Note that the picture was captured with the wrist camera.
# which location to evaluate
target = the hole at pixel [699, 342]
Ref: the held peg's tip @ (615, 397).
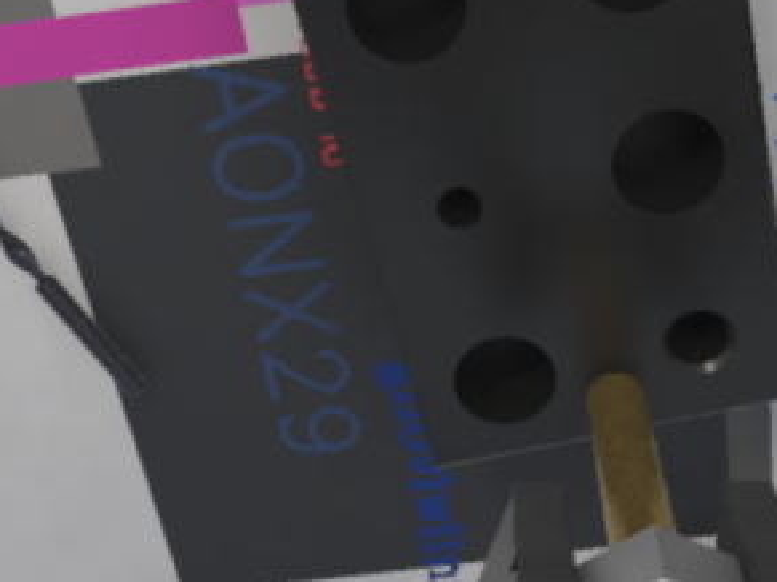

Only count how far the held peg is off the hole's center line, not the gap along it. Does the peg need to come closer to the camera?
Yes.
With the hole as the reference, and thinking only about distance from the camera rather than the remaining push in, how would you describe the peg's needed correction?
Closer to the camera
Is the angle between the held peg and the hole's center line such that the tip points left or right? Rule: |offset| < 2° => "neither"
neither
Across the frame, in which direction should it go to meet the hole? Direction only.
right
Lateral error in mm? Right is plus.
-13.1 mm
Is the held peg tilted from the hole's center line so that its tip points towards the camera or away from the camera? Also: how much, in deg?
away, 1°
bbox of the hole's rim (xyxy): [668, 315, 730, 368]
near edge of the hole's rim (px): (693, 316)
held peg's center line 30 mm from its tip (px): (640, 526)
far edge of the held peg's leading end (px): (621, 420)
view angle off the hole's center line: 32°
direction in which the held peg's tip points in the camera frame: [-0.02, -0.50, 0.86]
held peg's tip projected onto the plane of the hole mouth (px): (614, 391)
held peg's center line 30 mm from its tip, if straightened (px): (639, 531)
